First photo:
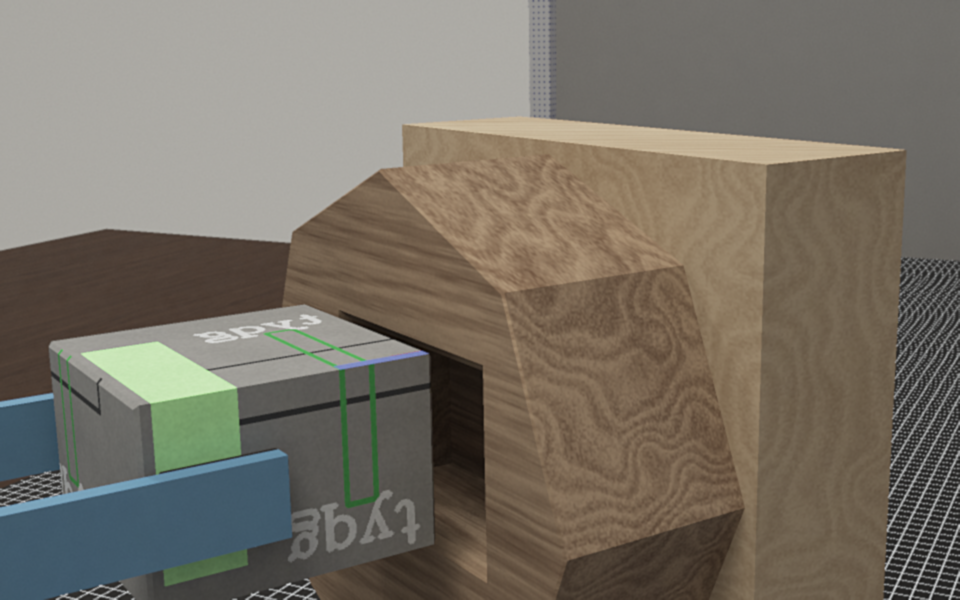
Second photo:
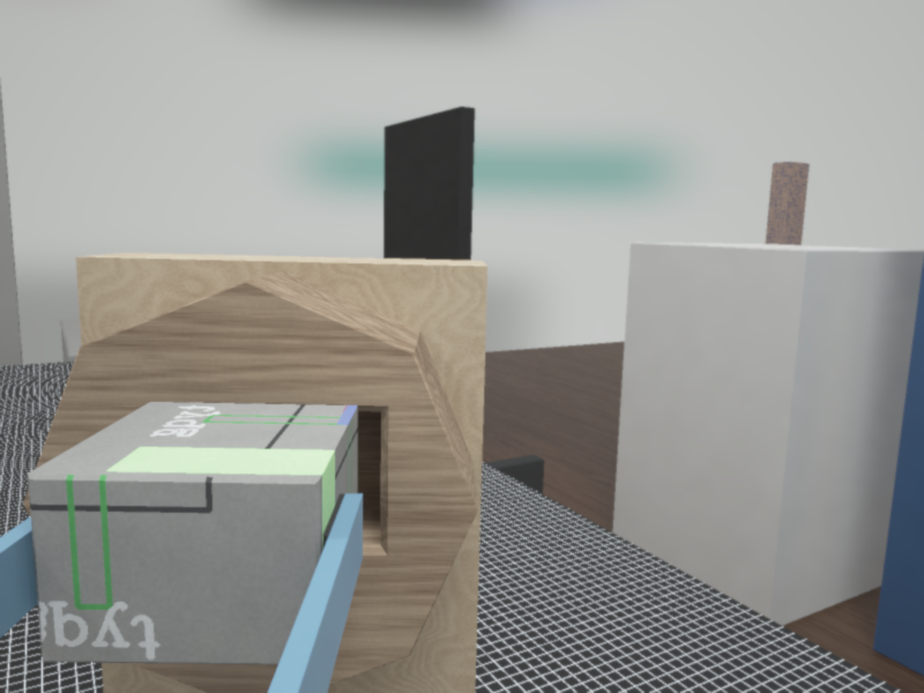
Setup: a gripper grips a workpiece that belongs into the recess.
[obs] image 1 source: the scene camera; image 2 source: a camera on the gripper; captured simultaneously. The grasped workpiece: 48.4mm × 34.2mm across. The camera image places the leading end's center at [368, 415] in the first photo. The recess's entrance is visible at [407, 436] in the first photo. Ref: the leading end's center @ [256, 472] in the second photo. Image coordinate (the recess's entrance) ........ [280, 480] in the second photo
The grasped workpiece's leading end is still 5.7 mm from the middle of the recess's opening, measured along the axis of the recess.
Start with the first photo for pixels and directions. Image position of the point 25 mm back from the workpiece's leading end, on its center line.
[243, 440]

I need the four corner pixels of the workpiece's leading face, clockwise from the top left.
[309, 308], [430, 356], [435, 537], [317, 464]

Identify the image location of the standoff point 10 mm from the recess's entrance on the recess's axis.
[359, 446]

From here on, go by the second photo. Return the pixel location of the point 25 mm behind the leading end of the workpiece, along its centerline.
[224, 513]

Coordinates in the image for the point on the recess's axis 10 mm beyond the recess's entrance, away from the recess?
[270, 495]

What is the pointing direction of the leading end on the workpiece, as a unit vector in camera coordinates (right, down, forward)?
[-0.02, -0.16, 0.99]

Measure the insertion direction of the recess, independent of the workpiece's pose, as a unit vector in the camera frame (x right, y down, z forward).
[-0.02, -0.16, 0.99]

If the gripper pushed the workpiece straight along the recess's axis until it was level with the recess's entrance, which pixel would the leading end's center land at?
[263, 464]

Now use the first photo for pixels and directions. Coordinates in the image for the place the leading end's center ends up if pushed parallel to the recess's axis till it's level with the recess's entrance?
[395, 410]

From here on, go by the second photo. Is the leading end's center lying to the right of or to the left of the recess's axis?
Left

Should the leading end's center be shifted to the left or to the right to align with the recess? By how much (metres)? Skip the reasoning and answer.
Right, 0.0042 m

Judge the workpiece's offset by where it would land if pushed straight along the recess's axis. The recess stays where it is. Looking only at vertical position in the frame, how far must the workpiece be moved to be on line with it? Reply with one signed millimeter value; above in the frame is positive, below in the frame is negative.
-4.1 mm

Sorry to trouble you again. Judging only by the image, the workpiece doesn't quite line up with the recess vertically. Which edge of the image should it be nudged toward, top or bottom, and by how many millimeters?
Bottom, 4.1 mm
